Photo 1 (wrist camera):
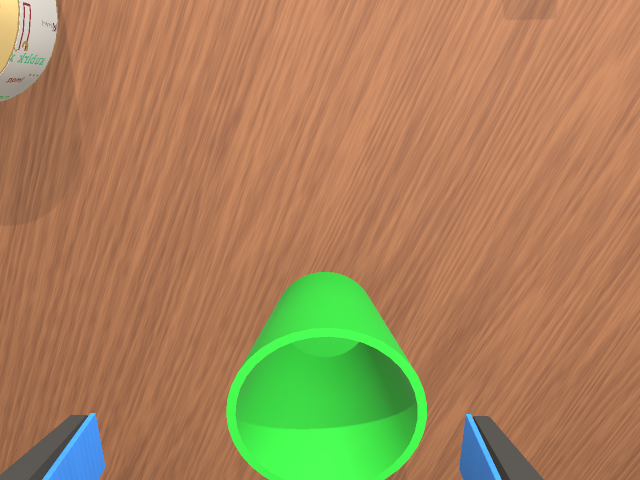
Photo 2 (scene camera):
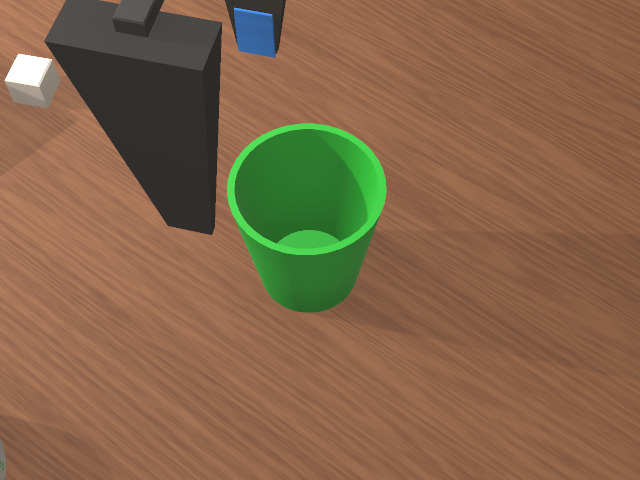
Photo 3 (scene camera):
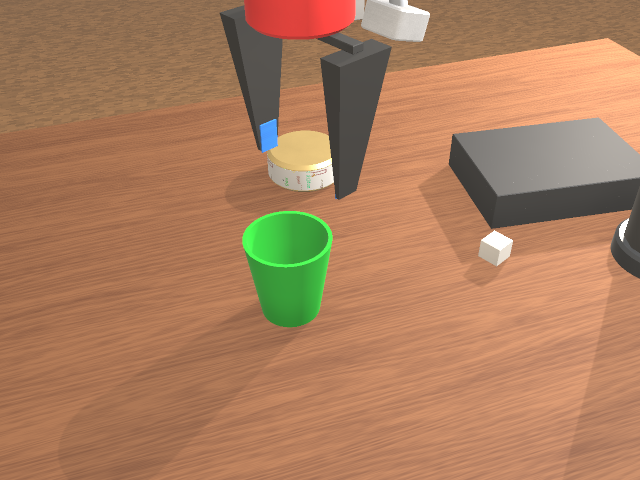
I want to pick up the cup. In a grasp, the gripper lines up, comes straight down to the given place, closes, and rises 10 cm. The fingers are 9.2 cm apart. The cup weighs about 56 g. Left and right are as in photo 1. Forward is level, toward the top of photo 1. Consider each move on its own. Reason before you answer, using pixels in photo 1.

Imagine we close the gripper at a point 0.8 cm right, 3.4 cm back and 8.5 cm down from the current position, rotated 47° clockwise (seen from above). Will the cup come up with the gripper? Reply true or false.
Open fingertips: (244, 297) and (380, 425)
Their height above the table: 4.1 cm
Way in: clear.
The fingers overlap it by 3.8 cm from their tips.
Width at the pads: 7.1 cm
Once gripped, the pads press on it head-on.
Weight: about 56 g
Center of mass: (325, 354), 0.5 cm horizontally from the middle of where it's gripped
The pads can hold that.
Answer: true

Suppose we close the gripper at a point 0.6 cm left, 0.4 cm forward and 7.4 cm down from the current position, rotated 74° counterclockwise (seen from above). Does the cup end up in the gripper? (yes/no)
Open fingertips: (254, 390) and (312, 192)
Their height above the table: 5.2 cm
Way in: a finger hits the cup at (241, 436).
Answer: no

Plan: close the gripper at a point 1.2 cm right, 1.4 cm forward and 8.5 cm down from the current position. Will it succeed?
Open fingertips: (218, 266) and (434, 267)
Their height above the table: 4.1 cm
Way in: clear.
The fingers overlap it by 3.9 cm from their tips.
They only catch its edge, so the first finger pushes it aside.
Answer: No
